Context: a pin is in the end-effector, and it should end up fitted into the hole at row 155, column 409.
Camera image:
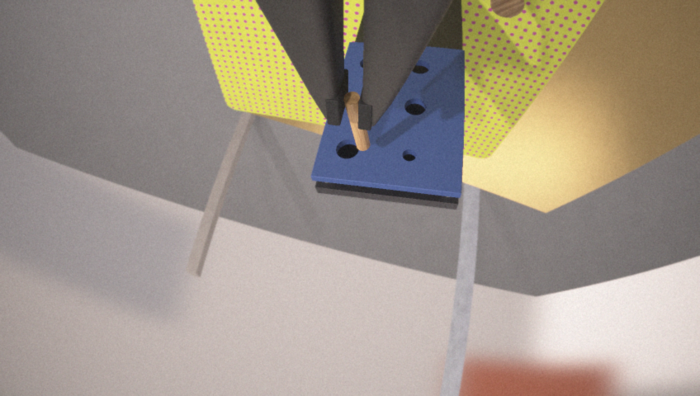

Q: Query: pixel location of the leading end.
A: (363, 144)
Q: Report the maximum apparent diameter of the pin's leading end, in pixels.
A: 14 px
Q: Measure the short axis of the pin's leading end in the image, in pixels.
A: 12 px
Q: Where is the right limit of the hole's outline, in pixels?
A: (416, 154)
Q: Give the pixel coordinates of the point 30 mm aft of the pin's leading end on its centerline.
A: (354, 108)
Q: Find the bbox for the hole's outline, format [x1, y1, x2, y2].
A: [402, 149, 416, 161]
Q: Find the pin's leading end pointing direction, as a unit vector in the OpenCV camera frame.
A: [0.15, 0.38, 0.91]
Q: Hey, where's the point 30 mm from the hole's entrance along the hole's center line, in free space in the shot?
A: (410, 119)
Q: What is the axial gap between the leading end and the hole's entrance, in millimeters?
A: 9.0 mm
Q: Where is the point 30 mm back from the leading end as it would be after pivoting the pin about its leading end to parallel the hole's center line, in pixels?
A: (356, 106)
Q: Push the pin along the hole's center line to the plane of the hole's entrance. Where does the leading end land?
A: (365, 154)
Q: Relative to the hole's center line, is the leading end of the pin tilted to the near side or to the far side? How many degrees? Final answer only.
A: Far side, 2°
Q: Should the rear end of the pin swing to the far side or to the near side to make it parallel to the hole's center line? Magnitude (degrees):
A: Far side, 2°
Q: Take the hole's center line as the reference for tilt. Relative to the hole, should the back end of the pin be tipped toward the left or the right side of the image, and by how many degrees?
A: Toward the right side, 2 degrees
